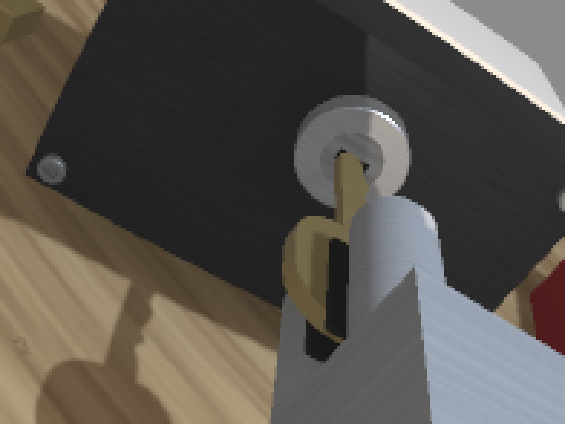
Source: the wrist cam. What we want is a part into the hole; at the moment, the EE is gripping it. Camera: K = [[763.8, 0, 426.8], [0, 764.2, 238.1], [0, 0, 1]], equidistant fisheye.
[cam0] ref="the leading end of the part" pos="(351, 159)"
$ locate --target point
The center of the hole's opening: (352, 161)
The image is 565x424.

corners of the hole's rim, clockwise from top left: (340, 148), (370, 165), (363, 174), (334, 157)
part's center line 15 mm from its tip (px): (353, 196)
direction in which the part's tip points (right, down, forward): [-0.12, -0.54, 0.83]
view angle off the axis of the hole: 28°
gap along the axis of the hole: 1.1 mm
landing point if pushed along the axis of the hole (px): (351, 156)
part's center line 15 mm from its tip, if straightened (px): (351, 197)
